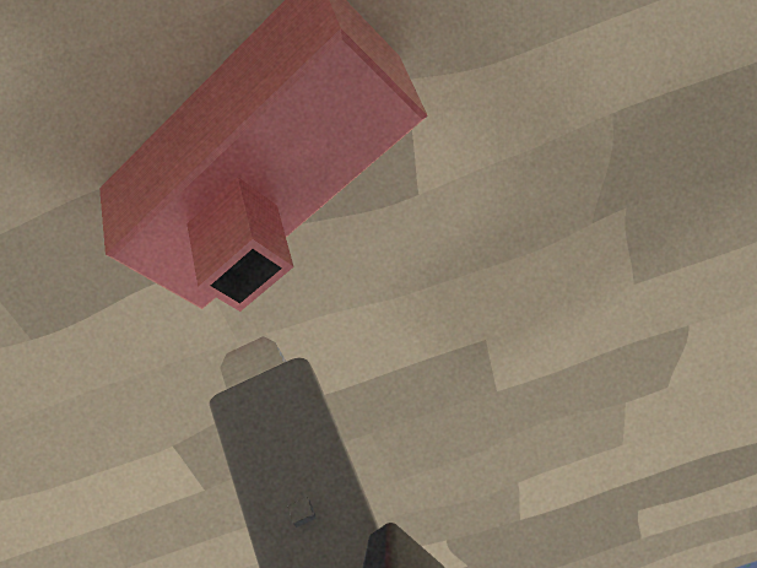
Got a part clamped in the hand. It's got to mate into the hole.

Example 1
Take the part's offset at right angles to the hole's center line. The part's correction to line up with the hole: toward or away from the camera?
Away

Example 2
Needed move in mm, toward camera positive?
-3.1 mm

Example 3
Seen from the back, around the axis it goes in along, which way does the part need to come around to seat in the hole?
Counterclockwise

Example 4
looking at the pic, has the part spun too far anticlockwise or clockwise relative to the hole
clockwise

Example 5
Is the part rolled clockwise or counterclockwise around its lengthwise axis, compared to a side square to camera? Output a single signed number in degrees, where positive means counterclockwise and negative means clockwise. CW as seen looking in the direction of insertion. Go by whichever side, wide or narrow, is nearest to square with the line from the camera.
8

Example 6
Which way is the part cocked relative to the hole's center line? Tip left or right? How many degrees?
Left, 6°

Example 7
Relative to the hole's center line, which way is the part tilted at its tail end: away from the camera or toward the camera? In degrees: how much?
Toward, 1°
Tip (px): [249, 352]
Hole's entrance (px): [246, 276]
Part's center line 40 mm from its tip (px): [320, 549]
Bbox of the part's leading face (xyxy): [226, 336, 272, 367]
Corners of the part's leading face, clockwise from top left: [226, 353], [263, 336], [272, 351], [236, 367]
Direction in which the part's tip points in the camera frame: [-0.32, -0.74, 0.59]
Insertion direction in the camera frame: [-0.22, -0.78, 0.59]

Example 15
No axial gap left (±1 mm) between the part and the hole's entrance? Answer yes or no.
No
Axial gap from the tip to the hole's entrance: 21.2 mm
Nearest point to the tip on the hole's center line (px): [264, 361]
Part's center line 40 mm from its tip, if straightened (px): [293, 558]
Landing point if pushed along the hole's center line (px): [231, 267]
